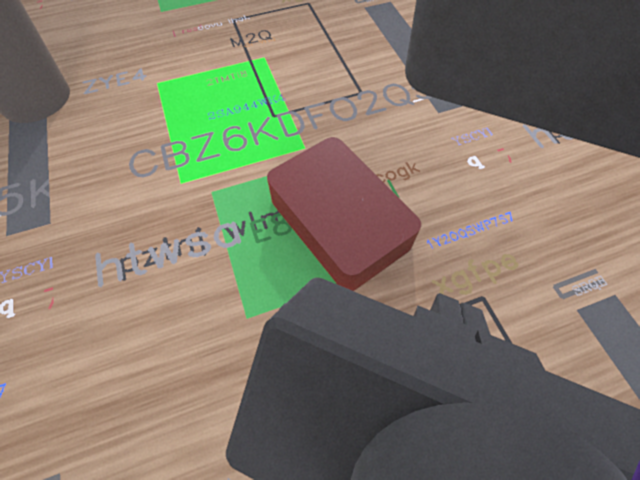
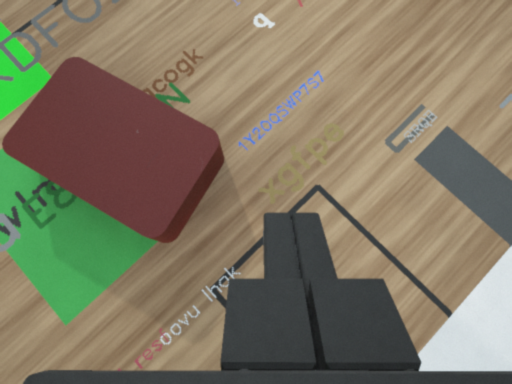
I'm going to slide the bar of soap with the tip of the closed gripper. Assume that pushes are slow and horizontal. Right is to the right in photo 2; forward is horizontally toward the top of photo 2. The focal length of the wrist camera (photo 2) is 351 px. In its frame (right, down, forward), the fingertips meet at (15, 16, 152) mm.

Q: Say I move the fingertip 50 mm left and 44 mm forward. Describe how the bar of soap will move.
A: It slides, and turns counterclockwise by about 20° (seen from above).
